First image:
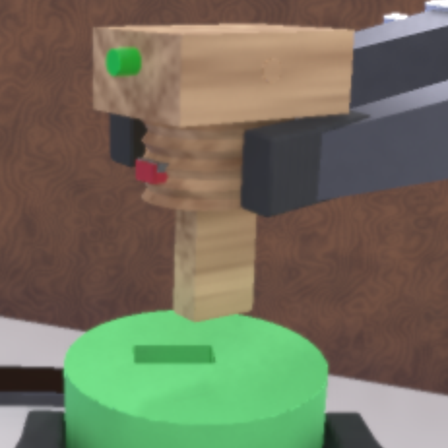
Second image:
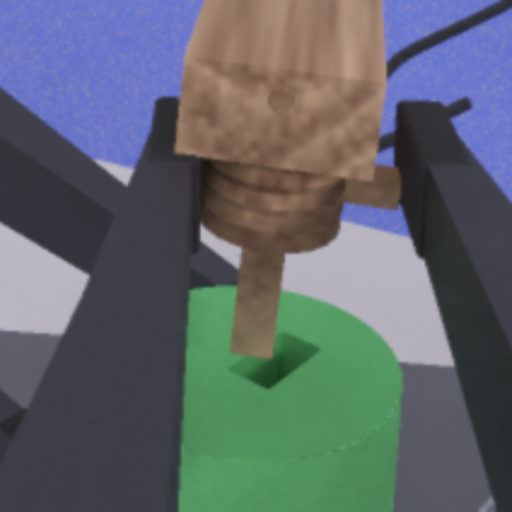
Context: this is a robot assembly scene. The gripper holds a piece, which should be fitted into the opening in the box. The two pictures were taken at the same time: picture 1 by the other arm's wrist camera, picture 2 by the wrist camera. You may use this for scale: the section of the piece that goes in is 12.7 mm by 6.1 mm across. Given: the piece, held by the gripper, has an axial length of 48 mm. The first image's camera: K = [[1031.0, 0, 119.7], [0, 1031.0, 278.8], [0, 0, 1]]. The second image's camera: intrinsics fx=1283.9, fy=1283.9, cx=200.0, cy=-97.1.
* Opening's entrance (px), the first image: (173, 354)
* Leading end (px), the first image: (213, 312)
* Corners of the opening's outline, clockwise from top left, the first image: (132, 345), (212, 345), (216, 363), (133, 363)
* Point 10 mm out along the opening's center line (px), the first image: (175, 302)
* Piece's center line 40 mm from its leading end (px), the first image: (220, 80)
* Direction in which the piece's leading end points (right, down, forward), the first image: [-0.01, 0.96, 0.28]
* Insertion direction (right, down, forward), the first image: [0.00, 0.93, 0.36]
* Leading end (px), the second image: (254, 331)
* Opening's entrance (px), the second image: (275, 359)
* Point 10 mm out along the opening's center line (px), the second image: (278, 299)
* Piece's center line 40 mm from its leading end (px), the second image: (284, 78)
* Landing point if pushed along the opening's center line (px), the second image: (251, 379)
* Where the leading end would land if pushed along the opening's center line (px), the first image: (211, 353)

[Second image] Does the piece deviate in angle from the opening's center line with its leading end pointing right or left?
Left

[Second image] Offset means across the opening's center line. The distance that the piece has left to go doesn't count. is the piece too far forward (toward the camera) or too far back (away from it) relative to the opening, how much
too far forward, 6 mm

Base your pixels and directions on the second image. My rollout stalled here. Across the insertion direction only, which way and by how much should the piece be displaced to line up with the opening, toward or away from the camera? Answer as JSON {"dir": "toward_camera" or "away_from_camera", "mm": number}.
{"dir": "away_from_camera", "mm": 6}

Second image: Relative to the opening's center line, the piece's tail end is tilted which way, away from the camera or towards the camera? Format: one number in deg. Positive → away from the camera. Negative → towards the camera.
-2.8

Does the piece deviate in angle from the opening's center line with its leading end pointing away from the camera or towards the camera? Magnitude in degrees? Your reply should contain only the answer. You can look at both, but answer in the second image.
Away, 2.8 degrees

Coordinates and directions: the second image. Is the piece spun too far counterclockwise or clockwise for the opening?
Counterclockwise

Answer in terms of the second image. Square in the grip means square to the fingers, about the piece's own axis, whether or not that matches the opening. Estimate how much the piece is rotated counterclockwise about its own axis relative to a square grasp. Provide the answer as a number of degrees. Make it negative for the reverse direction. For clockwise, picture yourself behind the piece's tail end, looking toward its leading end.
-5.7
